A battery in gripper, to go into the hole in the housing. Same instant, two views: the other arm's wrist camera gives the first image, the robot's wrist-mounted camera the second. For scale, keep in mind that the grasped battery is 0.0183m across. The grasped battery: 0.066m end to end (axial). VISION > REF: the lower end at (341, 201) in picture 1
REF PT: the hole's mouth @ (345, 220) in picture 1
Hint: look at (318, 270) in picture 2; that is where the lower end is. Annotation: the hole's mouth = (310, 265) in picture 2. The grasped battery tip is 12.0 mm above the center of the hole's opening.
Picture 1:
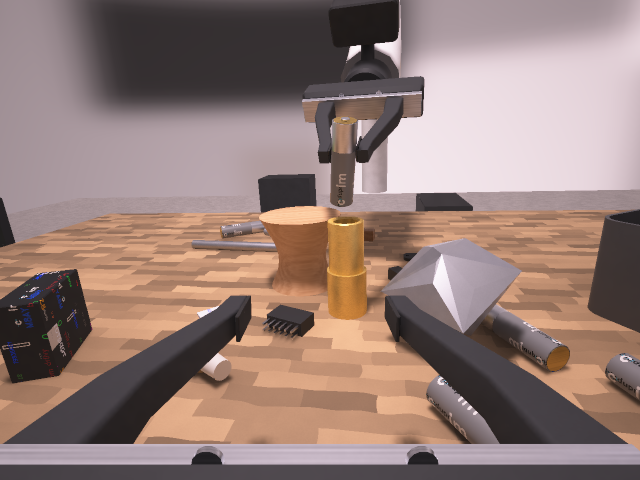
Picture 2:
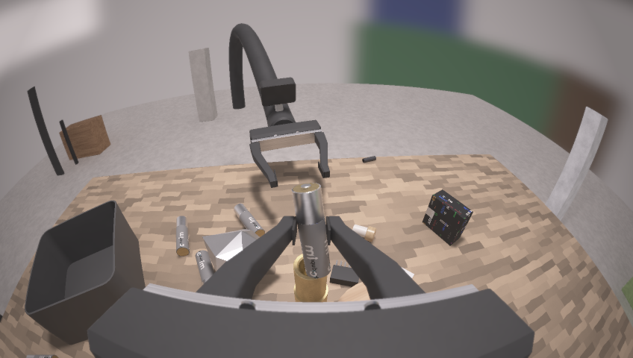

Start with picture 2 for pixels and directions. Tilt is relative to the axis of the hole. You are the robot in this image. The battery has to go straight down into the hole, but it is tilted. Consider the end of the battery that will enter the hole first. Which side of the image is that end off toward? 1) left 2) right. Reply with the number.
2
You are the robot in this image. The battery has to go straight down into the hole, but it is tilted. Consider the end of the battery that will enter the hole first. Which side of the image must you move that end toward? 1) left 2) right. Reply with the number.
1
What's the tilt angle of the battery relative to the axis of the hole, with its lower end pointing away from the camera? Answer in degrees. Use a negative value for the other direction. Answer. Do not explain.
-17
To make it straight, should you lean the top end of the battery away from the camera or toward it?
toward
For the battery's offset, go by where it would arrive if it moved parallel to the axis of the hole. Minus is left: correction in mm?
-6.0 mm
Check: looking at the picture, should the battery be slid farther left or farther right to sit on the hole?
Farther left
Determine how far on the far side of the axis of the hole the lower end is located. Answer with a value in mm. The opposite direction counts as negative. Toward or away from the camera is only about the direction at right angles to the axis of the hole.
-13.3
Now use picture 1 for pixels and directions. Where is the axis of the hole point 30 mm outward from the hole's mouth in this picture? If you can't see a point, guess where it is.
(344, 181)
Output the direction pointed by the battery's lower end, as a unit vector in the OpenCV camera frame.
[-0.01, 0.82, 0.58]
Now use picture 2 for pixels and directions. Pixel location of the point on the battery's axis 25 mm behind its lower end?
(314, 242)
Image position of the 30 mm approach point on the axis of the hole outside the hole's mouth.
(310, 241)
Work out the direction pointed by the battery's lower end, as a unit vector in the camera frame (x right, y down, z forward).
[0.13, 0.95, 0.29]
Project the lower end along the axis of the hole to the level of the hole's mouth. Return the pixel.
(318, 279)
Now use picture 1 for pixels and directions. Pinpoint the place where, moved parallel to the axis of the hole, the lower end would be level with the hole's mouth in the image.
(341, 216)
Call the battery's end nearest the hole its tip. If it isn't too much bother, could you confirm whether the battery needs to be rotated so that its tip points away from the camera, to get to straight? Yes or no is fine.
No
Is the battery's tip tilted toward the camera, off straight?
No.
